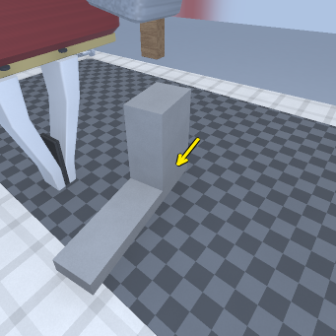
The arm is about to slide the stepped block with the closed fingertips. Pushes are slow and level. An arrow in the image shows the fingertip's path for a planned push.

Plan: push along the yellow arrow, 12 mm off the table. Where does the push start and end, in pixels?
From [197, 139] to [178, 163]

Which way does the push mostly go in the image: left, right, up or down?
down

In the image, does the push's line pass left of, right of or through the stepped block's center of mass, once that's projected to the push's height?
Right of it

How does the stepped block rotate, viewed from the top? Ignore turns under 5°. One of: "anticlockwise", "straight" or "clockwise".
clockwise
